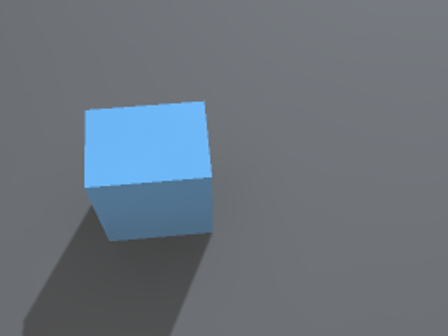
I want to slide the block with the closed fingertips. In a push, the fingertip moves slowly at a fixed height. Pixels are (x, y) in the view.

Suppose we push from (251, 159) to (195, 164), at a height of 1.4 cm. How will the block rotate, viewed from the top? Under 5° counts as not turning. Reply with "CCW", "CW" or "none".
CCW
